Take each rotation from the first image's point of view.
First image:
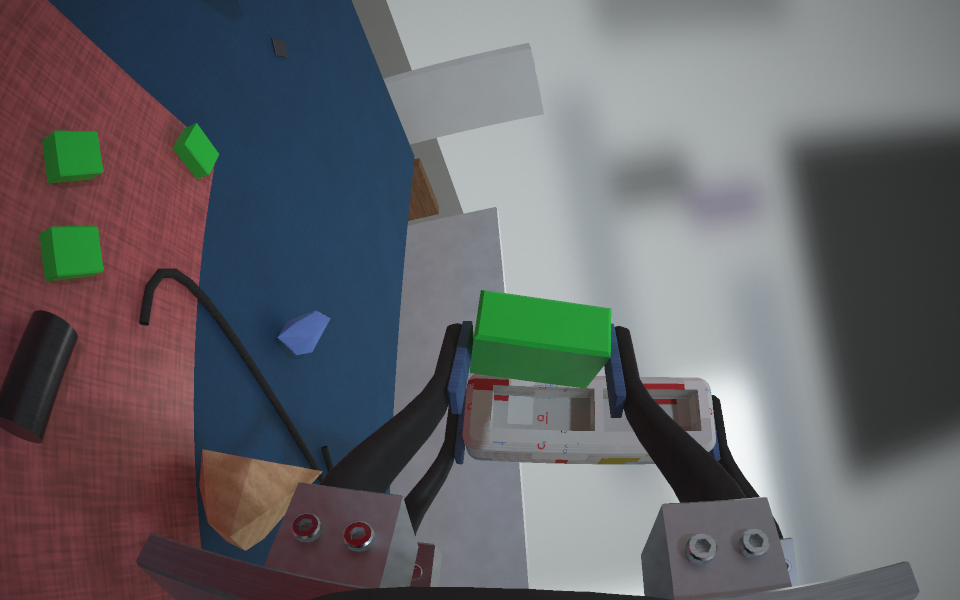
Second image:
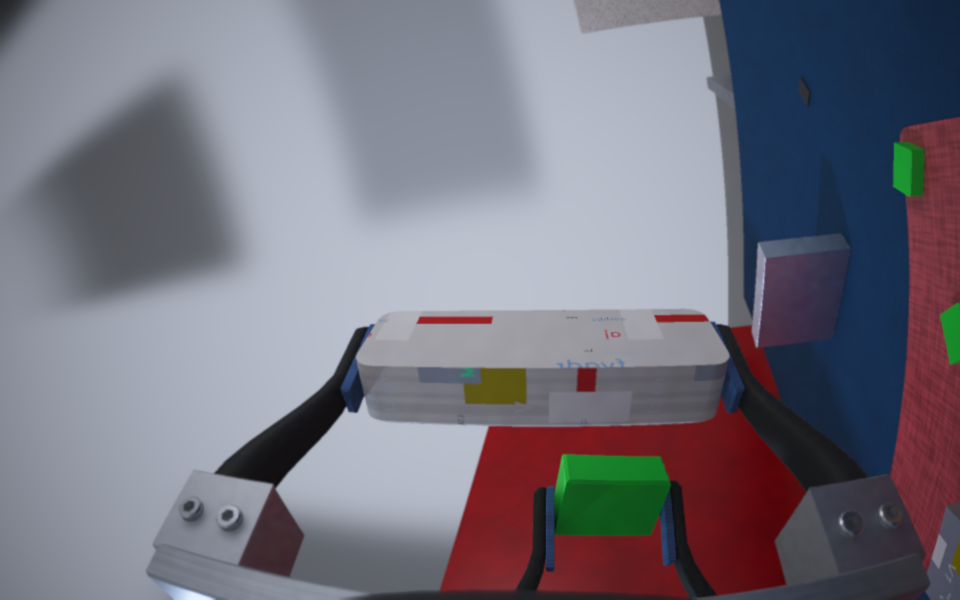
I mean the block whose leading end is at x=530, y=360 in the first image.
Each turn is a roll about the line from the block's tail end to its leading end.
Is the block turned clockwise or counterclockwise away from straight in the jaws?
clockwise
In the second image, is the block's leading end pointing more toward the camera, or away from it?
toward
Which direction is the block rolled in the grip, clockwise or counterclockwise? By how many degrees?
clockwise, 3°
